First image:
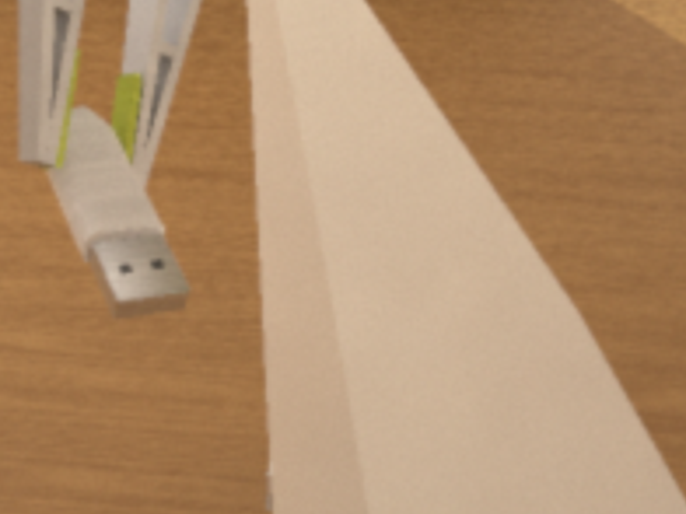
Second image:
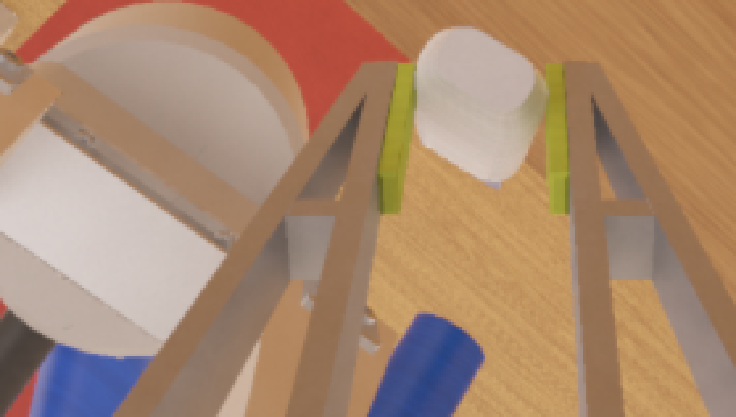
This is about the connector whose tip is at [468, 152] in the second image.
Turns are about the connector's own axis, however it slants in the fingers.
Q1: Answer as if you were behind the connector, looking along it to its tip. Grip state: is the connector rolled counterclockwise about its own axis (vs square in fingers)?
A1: no
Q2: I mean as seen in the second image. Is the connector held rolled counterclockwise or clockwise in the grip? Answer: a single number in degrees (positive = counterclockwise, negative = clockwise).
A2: -31
